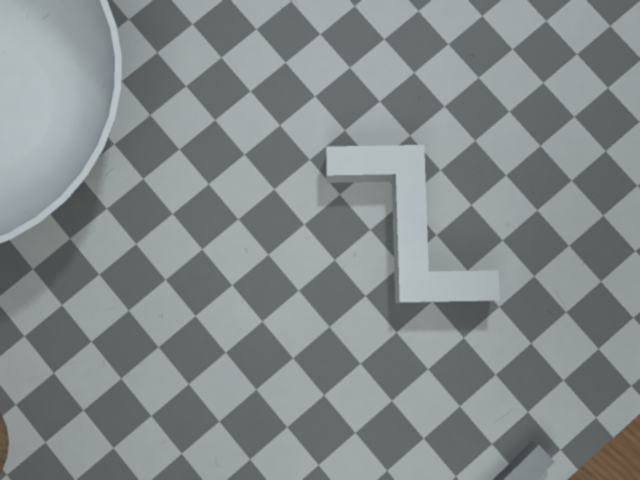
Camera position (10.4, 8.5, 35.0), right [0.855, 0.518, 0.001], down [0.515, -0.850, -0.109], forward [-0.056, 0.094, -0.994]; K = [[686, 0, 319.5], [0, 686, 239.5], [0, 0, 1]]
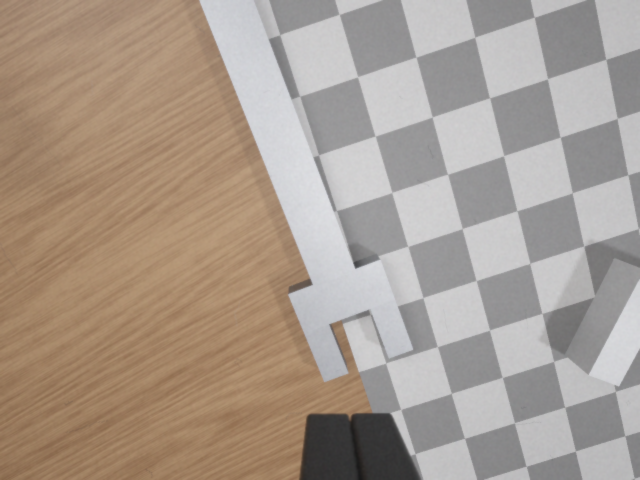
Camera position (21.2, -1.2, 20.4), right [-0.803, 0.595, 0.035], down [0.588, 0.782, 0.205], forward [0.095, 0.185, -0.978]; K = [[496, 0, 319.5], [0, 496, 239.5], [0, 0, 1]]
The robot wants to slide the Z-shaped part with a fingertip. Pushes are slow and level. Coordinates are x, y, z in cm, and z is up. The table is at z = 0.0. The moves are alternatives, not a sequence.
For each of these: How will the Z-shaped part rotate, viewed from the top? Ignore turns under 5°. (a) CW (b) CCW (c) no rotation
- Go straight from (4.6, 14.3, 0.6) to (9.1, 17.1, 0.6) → a
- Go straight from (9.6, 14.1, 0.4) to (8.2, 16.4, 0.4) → a
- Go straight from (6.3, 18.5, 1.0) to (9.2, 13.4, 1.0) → b
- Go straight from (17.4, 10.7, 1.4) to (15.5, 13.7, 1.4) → b
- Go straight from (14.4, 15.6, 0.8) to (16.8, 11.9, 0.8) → a
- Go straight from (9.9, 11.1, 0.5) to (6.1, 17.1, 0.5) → a
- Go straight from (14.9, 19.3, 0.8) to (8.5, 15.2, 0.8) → b
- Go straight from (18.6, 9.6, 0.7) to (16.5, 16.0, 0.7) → b
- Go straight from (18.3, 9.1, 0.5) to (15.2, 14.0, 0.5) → b
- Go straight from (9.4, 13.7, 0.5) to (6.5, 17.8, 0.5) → a
